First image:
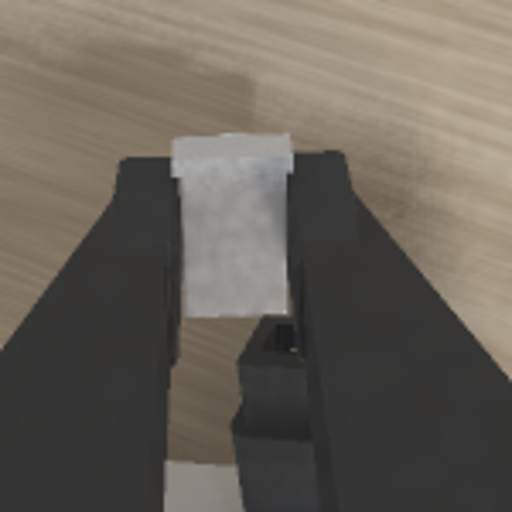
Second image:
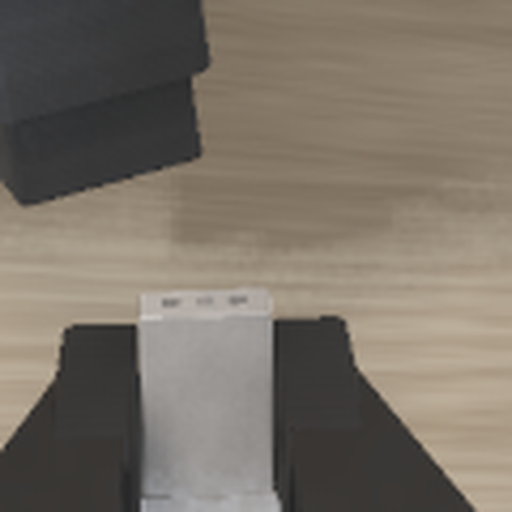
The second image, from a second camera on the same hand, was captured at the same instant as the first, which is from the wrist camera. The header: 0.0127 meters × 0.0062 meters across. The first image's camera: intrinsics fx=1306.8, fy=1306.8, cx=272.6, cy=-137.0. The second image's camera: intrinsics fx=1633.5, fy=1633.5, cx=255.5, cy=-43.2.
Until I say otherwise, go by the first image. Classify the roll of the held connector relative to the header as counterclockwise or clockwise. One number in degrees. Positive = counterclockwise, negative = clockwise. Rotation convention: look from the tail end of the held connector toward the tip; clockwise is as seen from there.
20
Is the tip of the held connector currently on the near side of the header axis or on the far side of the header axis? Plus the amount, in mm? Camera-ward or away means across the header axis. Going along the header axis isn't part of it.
8.4 mm to the near side
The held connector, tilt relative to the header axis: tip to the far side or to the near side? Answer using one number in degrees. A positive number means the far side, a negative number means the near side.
2
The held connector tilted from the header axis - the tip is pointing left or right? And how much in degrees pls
7 degrees left
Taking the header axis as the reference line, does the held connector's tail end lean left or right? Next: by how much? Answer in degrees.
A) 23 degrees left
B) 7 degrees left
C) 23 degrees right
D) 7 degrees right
D
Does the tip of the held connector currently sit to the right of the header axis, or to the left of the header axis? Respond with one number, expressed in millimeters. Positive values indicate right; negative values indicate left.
-8.7
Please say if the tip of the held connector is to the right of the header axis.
no
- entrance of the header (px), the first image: (314, 339)
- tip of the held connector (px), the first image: (236, 304)
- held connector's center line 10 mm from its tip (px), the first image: (234, 225)
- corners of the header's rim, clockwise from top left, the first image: (274, 324), (369, 328), (358, 356), (259, 351)
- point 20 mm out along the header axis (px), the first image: (293, 191)
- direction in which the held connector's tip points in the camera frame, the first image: [0.02, 0.98, 0.22]
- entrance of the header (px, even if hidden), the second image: (97, 165)
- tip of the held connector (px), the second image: (204, 301)
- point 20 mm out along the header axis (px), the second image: (130, 356)
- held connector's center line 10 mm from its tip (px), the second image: (207, 402)
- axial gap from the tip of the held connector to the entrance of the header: 11.1 mm
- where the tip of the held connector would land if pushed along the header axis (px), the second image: (186, 188)
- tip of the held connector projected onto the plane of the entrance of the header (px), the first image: (249, 389)
